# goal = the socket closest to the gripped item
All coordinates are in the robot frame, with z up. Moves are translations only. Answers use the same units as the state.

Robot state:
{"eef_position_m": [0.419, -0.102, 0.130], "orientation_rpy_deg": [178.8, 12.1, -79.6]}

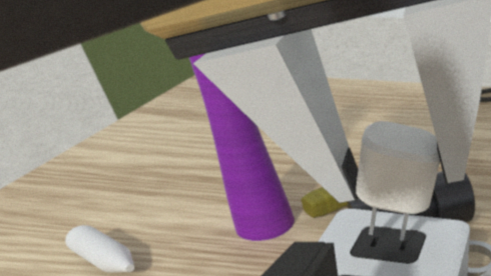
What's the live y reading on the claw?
-0.102 m
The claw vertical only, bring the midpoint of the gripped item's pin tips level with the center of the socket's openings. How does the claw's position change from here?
[0.000, 0.000, -0.006]
